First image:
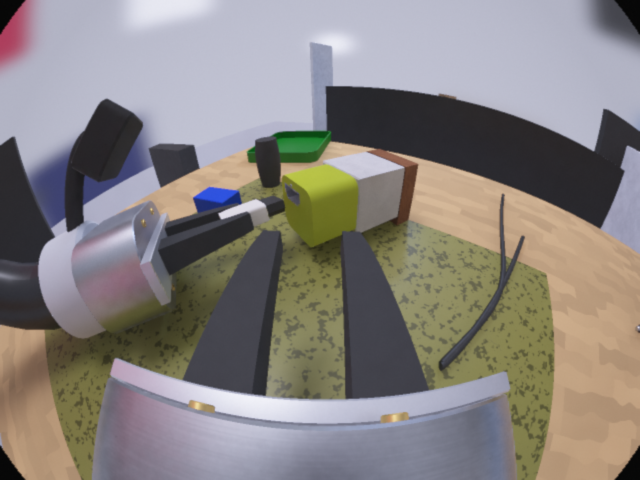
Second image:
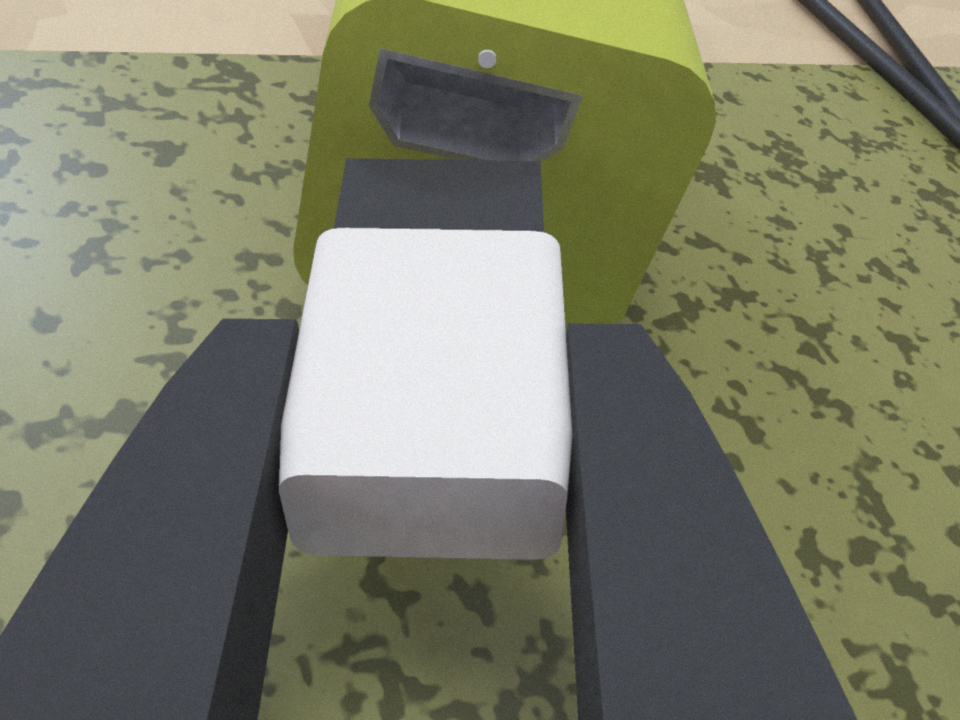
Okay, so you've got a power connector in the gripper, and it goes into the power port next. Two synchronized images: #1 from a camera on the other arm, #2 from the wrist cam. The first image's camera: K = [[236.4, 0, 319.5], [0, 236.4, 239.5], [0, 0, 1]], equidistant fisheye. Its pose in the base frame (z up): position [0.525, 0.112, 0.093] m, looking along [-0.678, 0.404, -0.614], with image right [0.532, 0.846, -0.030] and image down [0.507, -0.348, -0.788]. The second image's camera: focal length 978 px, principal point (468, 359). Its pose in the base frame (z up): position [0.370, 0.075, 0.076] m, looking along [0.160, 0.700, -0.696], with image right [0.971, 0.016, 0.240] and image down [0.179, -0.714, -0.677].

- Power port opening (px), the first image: (292, 195)
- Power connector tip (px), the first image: (279, 203)
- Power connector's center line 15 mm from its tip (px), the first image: (260, 210)
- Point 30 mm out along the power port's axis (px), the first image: (253, 207)
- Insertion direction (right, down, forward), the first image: [0.85, -0.35, 0.40]
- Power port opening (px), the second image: (470, 117)
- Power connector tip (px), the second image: (444, 194)
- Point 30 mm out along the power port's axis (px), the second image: (465, 288)
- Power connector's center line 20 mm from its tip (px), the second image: (436, 319)
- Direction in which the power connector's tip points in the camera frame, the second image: [0.02, -0.73, 0.68]
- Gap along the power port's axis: 9.8 mm
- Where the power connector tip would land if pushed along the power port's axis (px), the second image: (446, 145)
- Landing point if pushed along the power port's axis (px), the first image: (291, 199)
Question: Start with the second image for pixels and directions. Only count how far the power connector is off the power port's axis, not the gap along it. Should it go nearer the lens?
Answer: Yes
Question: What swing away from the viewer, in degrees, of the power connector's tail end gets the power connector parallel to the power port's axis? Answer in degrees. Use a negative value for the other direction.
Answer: -1
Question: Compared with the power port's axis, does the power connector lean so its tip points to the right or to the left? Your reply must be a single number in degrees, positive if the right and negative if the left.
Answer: 0
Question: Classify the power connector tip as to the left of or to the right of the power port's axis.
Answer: Left
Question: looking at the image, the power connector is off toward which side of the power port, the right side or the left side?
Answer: the left side
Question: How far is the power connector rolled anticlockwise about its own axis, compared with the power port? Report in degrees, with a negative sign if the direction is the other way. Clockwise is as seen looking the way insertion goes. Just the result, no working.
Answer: 14
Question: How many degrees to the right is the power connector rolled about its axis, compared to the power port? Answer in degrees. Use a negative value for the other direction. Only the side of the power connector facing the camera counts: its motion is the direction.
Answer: -14
